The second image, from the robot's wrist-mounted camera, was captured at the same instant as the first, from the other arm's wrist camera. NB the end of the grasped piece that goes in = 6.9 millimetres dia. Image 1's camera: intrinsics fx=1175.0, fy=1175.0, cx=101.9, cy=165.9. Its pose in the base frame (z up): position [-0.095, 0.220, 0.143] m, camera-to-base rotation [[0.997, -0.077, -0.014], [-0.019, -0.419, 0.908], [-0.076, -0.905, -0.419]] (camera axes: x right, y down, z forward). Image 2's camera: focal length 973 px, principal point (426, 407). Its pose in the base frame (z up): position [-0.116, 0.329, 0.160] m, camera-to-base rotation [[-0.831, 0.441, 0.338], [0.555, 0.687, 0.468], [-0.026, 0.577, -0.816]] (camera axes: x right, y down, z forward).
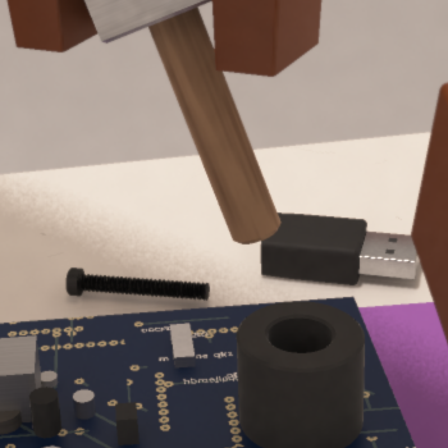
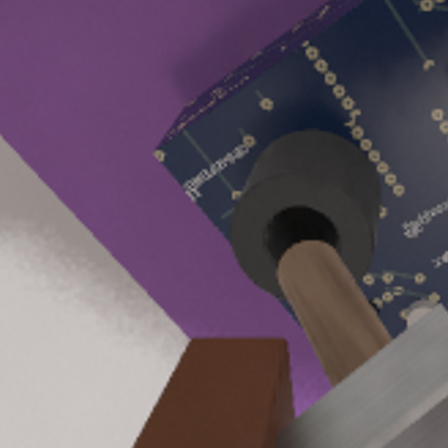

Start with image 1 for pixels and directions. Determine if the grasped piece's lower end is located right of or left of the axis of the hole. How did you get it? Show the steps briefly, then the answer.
Tip at (258, 235), hole at (300, 333)
Gap along the axis ≈ 18.1 mm
Pushed straight in, it lands at (261, 347)
Its miss has a component of 39.2 px left
Scale that way ≈ 7.07 px/mm
Offset = 39.2 / 7.07 = 5.5 mm
So: left
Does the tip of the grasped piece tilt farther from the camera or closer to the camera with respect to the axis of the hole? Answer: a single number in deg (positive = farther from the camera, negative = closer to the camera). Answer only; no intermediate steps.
-10
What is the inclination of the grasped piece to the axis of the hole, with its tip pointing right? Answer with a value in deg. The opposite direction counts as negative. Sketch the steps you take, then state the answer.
Tip at (258, 235)
30 mm back along its center line: (178, 30)
If it were straight, that would be at (253, 24)
The difference has a component of 77.7 px left
At about 7.86 px/mm, that's 77.7 / 7.86 = 9.9 mm
Its tail end leans asin(9.9 / 30) = 19° that way, so its tip points right
So: 19
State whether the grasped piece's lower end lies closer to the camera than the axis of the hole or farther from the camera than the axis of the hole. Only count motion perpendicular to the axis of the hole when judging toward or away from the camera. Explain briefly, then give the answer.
Image 1: tip at (258, 235), hole at (300, 333)
Image 2: tip at (307, 267), hole at (301, 241)
Let g be the gap along the axis, d the offset away from image 1's camera, and s the offset to the right in image 1
s ≈ -5.6 mm
In image 1 it looks 13.0 mm out along the axis: 0.84 g + 0.55 d + 0.01 s = 13.0
In image 2 it looks 1.4 mm across the axis (right is positive): 0.7 d - 0.72 s = 1.4
Solving: g = 18.0 mm, d = -3.8 mm
So: closer
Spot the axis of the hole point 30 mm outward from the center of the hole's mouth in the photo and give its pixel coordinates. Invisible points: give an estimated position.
(298, 143)
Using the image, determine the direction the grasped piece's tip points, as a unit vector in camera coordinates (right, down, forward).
[0.38, 0.90, 0.20]
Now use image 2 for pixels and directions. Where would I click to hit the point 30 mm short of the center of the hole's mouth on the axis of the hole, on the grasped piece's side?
(263, 372)
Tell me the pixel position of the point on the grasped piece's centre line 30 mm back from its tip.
(396, 422)
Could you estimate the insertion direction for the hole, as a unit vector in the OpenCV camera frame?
[0.03, -0.58, 0.82]
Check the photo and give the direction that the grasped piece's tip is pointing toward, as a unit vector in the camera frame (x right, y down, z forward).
[-0.34, -0.54, 0.77]
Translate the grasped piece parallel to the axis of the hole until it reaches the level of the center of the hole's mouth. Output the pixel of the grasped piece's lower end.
(326, 199)
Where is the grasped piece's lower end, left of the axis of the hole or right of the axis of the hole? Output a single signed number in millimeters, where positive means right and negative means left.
1.4
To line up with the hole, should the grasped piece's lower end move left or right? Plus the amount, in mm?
left, 1.4 mm
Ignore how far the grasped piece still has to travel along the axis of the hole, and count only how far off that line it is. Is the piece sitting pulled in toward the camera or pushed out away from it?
Pulled in toward the camera, 6.5 mm.
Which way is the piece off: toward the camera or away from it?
Toward the camera, 6.5 mm.
